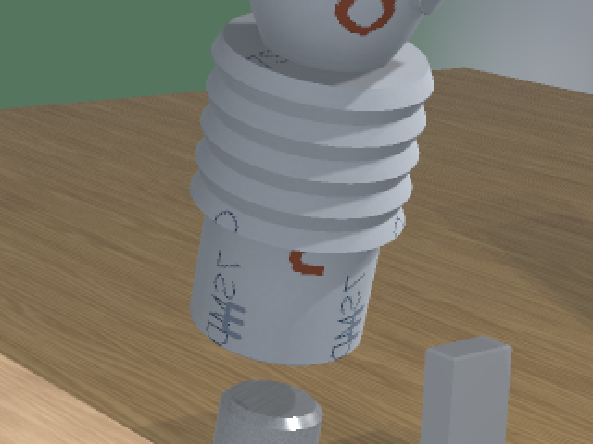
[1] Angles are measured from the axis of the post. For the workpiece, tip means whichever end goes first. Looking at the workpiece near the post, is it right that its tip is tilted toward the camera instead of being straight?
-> No
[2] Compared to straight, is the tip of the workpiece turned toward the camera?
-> No
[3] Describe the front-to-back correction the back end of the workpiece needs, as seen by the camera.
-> Leaning away from the camera
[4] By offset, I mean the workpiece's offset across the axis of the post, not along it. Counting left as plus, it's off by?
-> 1.4 mm
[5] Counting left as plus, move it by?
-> -1.4 mm
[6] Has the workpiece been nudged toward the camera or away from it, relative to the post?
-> Away from it
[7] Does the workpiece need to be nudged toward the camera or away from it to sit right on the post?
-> Toward it
